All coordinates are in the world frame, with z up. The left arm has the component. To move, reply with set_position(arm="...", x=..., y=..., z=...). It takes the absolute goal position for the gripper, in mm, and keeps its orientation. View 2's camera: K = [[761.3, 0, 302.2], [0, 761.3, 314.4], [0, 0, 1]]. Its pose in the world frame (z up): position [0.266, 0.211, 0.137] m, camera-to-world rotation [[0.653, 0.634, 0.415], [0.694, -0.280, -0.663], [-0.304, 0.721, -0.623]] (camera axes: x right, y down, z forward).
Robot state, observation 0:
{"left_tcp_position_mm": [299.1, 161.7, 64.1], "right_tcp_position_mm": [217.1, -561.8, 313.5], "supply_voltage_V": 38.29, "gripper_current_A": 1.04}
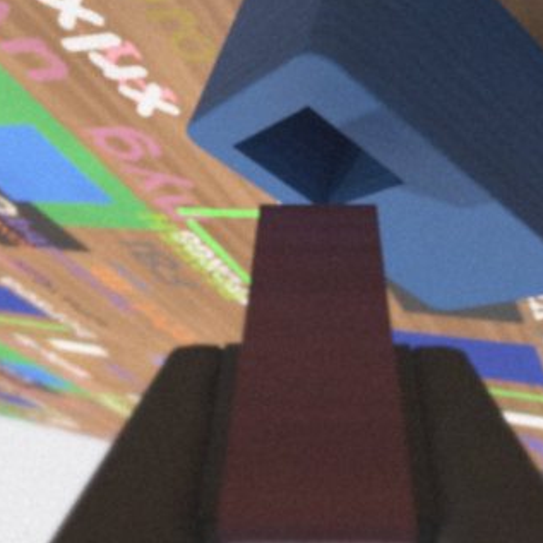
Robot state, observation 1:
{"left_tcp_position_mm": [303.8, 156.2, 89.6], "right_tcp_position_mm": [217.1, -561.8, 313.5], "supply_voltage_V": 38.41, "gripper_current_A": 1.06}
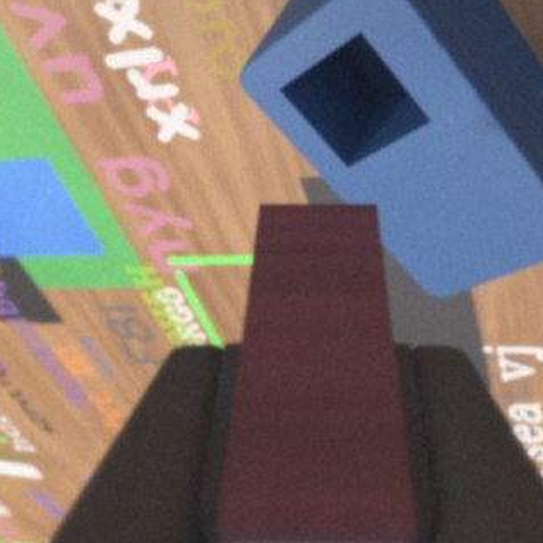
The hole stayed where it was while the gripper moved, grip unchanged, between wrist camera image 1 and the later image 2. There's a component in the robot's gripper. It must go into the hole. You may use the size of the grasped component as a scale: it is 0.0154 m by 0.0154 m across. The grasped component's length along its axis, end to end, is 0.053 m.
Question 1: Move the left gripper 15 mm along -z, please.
set_position(arm="left", x=303.8, y=156.2, z=74.6)
